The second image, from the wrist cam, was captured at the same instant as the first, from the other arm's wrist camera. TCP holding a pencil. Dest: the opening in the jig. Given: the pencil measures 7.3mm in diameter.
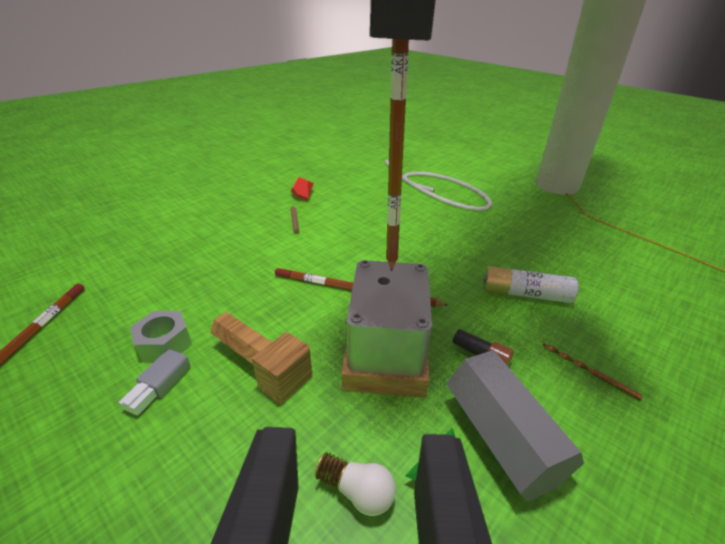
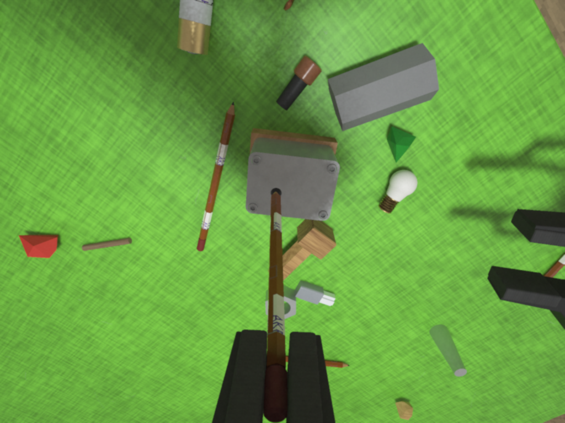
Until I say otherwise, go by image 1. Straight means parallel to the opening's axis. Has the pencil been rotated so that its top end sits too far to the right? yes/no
no

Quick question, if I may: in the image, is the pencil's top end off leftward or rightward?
It is off 2° leftward.

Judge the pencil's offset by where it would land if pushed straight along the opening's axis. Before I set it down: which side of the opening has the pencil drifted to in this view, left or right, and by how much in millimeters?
Right, 4.5 millimeters

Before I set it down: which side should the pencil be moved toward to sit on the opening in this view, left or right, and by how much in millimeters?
Left, 4.5 millimeters

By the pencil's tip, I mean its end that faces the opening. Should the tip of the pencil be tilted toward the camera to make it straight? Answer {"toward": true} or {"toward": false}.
{"toward": true}

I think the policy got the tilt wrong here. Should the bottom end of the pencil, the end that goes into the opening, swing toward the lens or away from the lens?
toward
